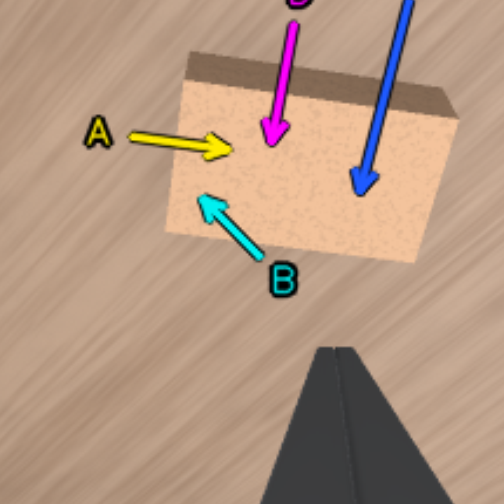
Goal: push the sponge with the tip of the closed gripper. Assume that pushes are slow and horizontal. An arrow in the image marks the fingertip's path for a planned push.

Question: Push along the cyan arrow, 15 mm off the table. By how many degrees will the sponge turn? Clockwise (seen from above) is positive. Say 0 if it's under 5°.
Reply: 13
